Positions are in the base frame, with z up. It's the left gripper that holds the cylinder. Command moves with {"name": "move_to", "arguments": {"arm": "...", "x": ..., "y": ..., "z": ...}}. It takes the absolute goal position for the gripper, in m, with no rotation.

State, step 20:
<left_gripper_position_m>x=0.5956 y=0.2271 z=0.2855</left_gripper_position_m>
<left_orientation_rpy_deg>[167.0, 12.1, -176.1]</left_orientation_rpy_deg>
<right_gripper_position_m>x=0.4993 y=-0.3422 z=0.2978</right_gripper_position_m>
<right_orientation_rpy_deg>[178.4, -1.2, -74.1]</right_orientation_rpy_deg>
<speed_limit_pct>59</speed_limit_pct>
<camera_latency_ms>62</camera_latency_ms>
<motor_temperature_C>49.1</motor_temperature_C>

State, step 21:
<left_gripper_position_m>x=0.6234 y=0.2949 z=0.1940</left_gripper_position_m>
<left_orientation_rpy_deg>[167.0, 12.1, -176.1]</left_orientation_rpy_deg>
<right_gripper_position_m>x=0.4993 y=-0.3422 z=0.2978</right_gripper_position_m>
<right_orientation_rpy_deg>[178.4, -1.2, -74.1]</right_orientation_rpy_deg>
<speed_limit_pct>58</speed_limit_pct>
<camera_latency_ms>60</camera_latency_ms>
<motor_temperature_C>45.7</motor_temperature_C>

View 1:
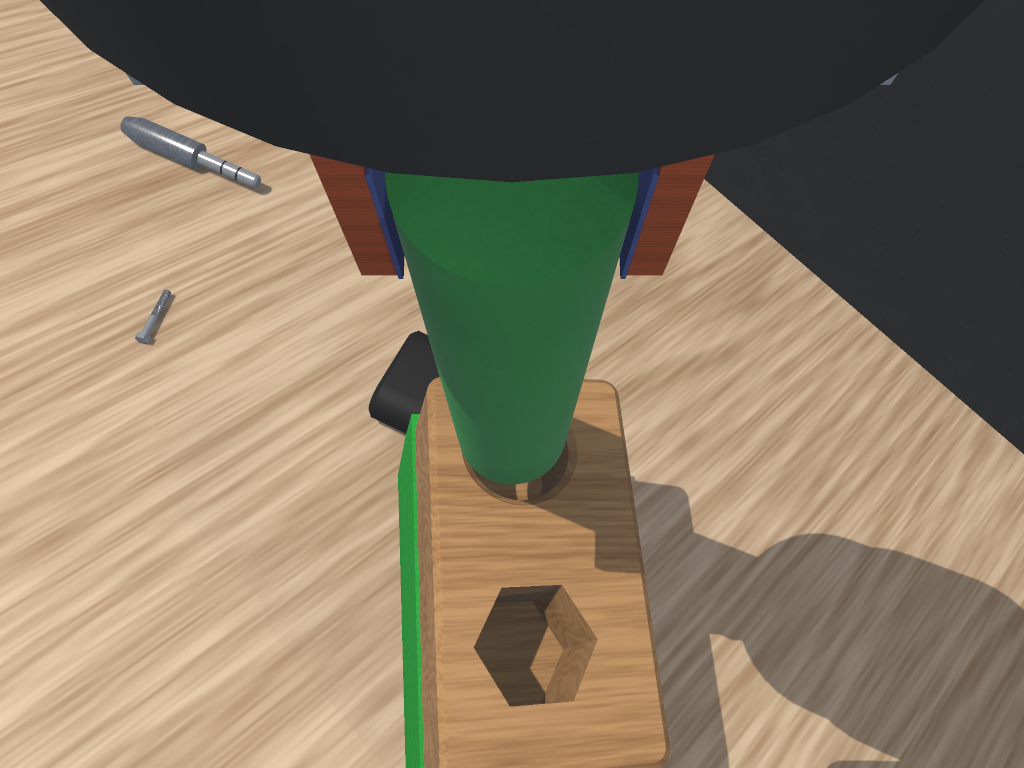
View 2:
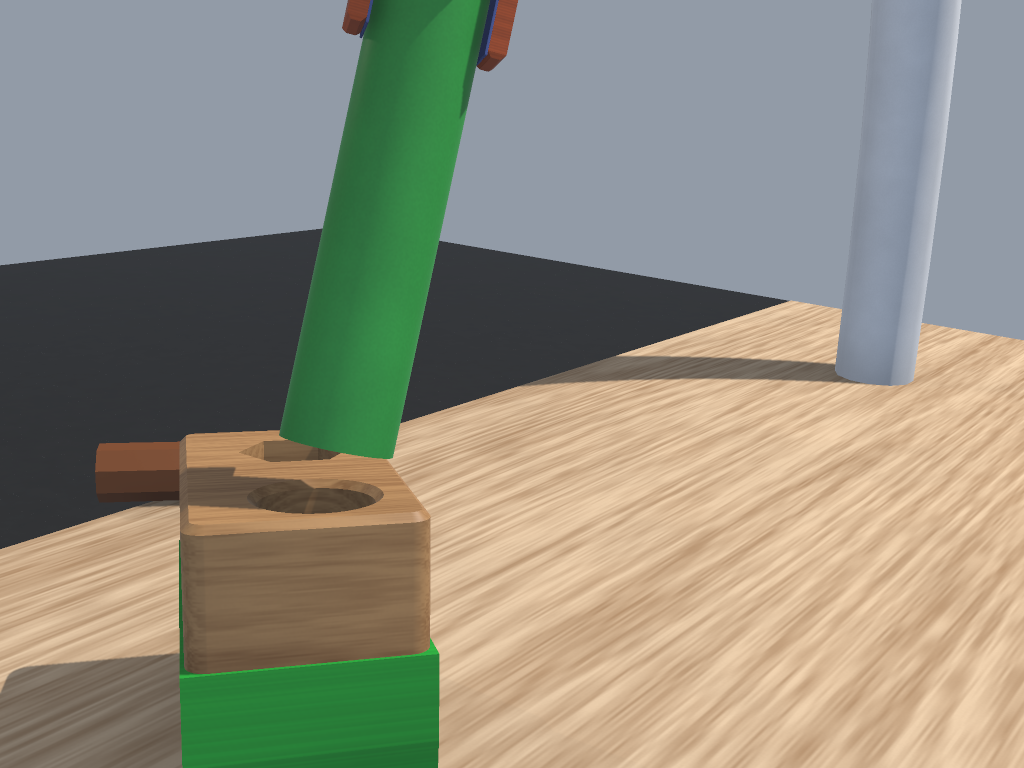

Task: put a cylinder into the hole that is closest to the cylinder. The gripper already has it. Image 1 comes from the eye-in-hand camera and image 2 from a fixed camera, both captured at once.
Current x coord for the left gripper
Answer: 0.6234 m

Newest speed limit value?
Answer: 58%
